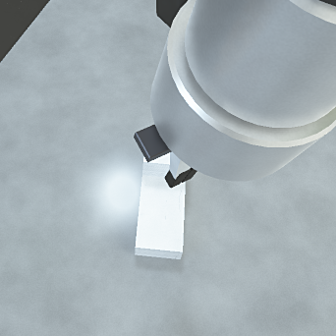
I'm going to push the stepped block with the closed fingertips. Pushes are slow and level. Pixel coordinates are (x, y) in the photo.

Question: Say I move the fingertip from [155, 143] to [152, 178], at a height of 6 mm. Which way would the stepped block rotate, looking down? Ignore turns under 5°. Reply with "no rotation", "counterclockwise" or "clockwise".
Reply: counterclockwise

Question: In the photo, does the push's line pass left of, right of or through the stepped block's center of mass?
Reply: Left of it

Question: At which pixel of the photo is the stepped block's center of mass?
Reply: [162, 191]
